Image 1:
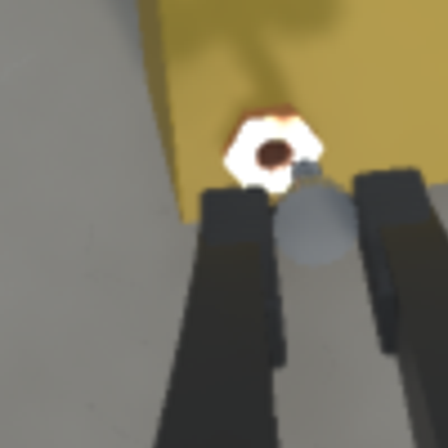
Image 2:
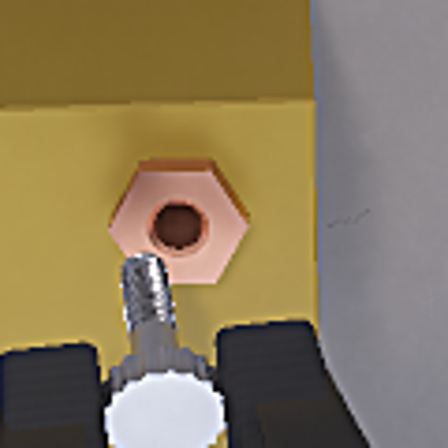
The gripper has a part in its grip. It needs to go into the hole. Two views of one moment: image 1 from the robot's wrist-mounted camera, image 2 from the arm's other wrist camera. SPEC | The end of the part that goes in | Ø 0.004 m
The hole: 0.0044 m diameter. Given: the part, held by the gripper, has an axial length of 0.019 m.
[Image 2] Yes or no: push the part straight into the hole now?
No. Swing the part's back end 10 degrees left and 13 degrees to the near side, pivoting on its tip. Move the part 2 mm right and 1 mm to the near side. Then push it straight in.
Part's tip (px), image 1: (305, 171)
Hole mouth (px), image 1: (274, 155)
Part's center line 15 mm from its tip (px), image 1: (313, 214)
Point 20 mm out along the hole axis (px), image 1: (307, 246)
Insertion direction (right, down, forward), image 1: [-0.22, -0.51, 0.83]
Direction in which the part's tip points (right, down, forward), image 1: [-0.08, -0.29, 0.95]
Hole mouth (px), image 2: (178, 228)
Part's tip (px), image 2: (143, 269)
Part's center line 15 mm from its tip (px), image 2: (160, 387)
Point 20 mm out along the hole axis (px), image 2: (167, 328)
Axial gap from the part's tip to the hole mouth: 6 mm
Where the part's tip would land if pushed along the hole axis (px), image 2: (147, 240)
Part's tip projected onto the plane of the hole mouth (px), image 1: (294, 145)
